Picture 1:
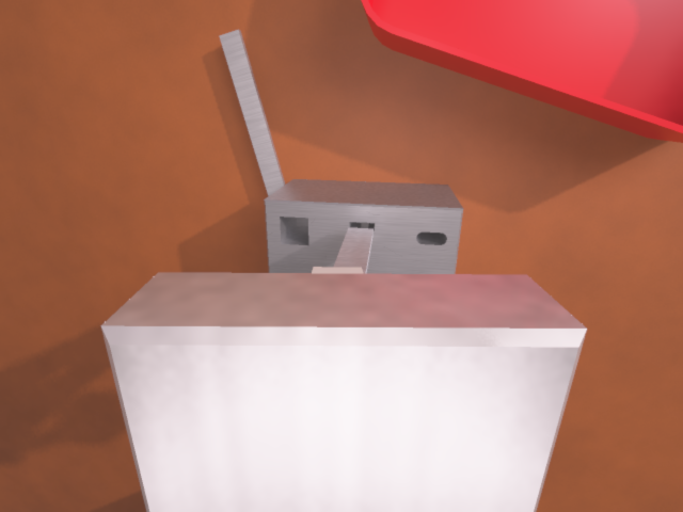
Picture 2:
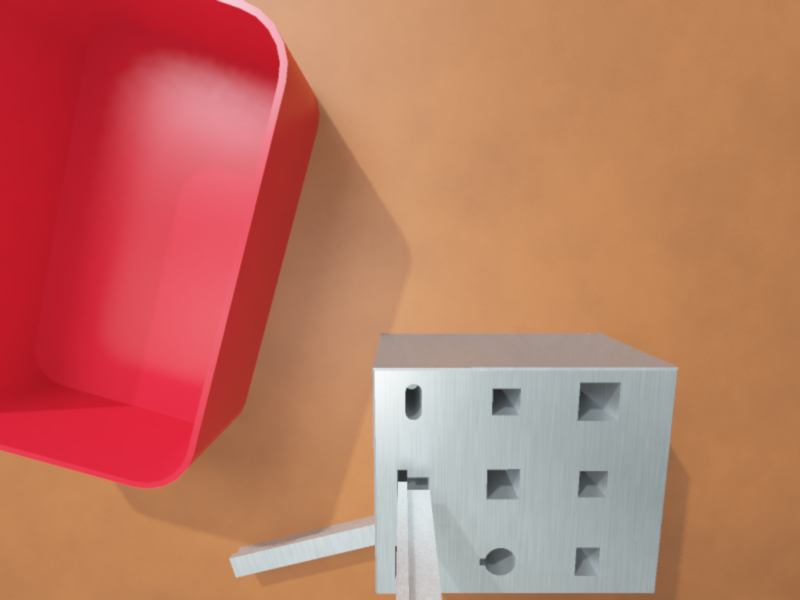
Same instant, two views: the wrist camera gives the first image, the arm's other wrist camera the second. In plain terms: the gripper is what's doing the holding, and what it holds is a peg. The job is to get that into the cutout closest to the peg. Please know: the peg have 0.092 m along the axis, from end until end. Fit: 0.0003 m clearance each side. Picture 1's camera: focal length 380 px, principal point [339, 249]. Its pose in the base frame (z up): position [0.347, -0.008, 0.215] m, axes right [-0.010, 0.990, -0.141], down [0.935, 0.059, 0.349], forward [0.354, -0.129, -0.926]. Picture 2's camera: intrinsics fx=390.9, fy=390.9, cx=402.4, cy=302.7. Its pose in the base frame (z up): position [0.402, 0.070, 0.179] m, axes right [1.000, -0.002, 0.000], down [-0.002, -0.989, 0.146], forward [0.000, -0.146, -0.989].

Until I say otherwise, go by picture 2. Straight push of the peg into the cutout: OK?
Yes. It's lined up and straight, so guide it straight in.
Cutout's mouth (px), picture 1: [361, 234]
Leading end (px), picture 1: [360, 239]
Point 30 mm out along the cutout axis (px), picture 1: [355, 257]
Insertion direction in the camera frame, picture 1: [0.14, -0.35, 0.93]
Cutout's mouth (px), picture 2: [413, 484]
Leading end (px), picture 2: [413, 496]
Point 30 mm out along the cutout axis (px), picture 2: [415, 543]
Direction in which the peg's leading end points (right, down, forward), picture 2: [0.00, -0.14, 0.99]
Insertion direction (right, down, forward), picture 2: [0.00, -0.15, 0.99]
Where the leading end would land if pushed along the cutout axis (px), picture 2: [413, 484]
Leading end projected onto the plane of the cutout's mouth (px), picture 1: [361, 234]
